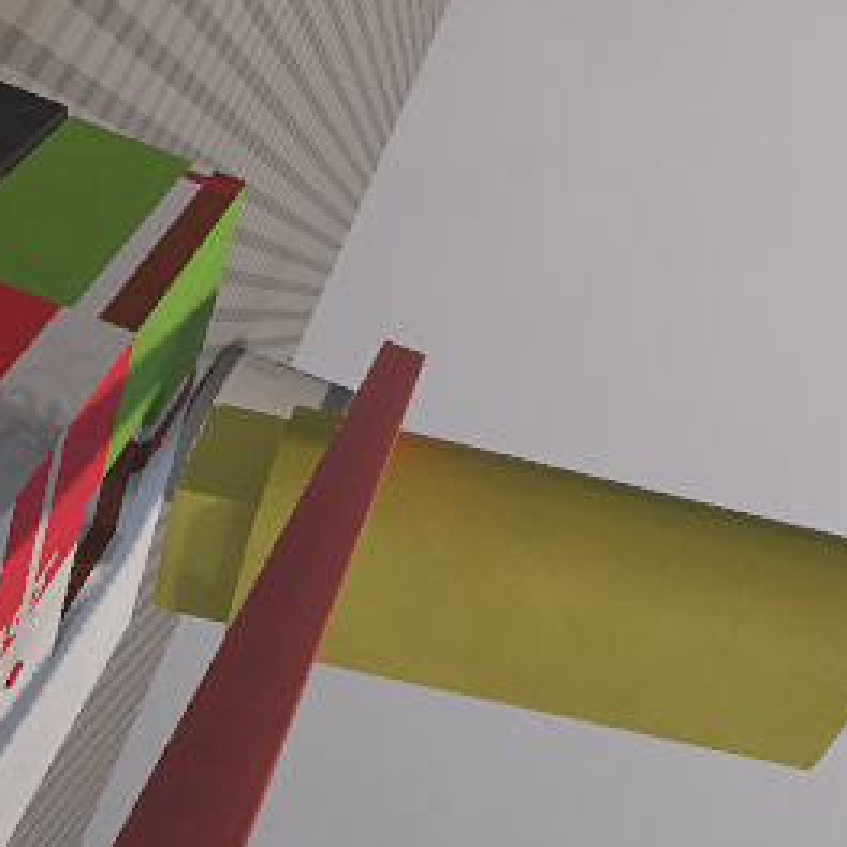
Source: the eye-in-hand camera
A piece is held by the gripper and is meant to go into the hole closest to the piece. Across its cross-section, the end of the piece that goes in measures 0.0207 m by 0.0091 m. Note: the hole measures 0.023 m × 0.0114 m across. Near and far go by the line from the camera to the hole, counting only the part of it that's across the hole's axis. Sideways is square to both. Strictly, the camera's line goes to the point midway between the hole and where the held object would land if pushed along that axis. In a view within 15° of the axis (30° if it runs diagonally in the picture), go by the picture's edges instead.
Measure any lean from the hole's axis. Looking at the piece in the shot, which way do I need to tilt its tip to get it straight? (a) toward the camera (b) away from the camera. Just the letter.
b
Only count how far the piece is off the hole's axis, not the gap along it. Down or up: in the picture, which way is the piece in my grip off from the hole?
up
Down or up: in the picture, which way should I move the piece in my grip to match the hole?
down
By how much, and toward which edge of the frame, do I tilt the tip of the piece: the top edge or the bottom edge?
6° toward the top edge
